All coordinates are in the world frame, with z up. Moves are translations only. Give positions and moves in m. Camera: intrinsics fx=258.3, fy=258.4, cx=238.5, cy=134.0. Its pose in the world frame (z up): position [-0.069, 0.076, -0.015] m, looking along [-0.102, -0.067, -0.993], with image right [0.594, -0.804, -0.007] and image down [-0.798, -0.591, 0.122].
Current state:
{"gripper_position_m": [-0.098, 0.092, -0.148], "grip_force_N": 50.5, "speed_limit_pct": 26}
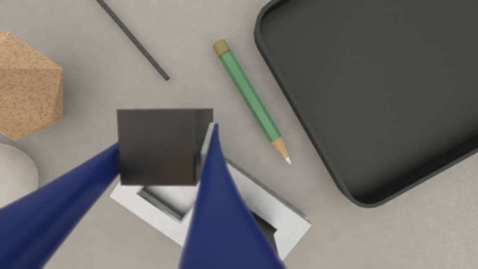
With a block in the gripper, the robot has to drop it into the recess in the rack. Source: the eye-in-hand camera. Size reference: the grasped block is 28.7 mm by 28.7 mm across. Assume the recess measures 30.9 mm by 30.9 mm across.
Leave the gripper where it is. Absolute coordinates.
[-0.098, 0.092, -0.148]
